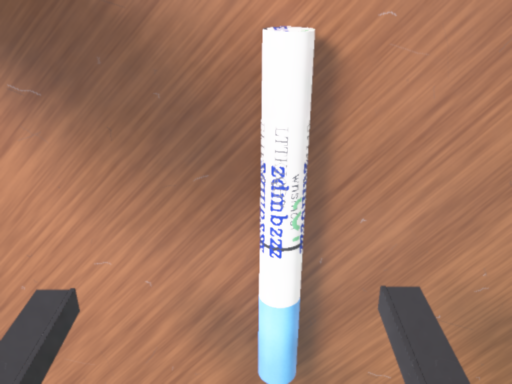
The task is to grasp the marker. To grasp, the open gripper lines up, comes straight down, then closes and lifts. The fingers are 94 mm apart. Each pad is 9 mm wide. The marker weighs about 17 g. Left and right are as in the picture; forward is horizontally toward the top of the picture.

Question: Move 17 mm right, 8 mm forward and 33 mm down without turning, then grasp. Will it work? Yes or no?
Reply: Yes

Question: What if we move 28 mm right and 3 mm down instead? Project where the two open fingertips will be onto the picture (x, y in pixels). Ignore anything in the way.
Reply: (169, 292) and (464, 290)

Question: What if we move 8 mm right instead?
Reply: (104, 299) and (405, 296)

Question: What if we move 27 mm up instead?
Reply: (42, 363) and (403, 360)

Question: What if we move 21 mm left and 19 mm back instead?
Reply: (23, 346) and (308, 344)

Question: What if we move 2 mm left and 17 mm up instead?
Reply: (48, 337) and (384, 334)
